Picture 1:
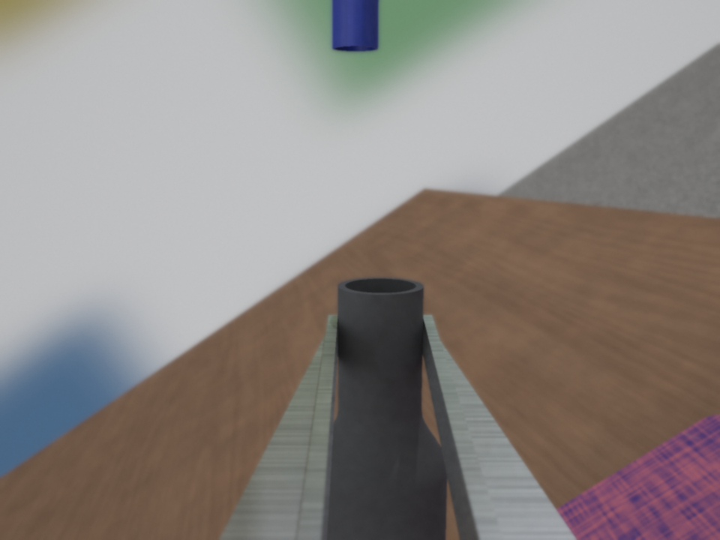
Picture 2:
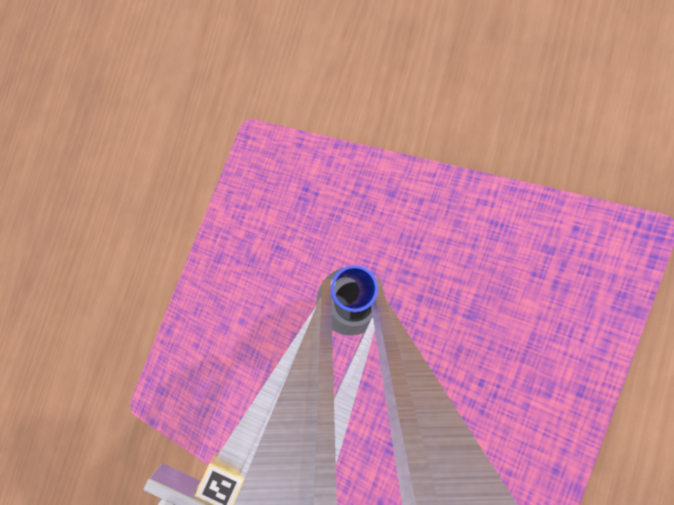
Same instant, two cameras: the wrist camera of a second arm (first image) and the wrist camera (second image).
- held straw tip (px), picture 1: (355, 48)
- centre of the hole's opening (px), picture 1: (380, 285)
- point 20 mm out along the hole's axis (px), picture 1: (381, 201)
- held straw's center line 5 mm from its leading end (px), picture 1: (355, 26)
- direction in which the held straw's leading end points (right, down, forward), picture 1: [0.00, 0.98, 0.18]
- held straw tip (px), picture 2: (345, 291)
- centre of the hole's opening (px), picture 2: (354, 301)
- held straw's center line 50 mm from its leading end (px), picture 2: (350, 289)
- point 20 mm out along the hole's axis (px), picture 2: (355, 302)
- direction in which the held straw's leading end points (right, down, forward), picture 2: [-0.01, 0.07, 1.00]
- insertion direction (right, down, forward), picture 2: [-0.01, 0.07, 1.00]
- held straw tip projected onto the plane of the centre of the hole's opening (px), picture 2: (342, 292)
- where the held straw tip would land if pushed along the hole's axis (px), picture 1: (355, 284)
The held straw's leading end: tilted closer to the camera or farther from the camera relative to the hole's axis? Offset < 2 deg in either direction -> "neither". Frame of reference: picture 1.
neither
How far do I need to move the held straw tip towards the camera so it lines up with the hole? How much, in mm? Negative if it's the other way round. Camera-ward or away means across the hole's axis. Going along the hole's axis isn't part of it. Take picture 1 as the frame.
1.6
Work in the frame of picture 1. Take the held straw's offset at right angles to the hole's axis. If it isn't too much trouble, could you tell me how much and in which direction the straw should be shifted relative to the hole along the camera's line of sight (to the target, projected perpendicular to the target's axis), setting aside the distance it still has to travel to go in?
1.6 mm toward the camera
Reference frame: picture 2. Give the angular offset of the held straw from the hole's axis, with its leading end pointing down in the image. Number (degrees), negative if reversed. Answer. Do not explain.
0
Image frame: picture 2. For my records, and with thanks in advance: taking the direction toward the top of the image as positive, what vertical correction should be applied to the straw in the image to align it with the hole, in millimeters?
-4.0 mm
